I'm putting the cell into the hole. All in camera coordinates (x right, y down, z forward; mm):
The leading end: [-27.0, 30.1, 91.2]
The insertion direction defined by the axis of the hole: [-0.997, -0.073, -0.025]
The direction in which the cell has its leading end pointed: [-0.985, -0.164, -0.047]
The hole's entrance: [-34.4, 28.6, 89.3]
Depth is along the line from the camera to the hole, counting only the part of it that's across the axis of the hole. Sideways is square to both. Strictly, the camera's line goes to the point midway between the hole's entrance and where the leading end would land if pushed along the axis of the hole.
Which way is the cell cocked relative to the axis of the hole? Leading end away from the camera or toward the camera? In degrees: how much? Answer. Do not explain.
toward, 3 deg
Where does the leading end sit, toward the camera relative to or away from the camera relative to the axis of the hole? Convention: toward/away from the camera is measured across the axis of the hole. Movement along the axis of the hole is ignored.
away
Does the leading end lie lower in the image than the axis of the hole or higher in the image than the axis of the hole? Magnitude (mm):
lower, 0.3 mm
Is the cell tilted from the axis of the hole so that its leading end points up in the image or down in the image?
up
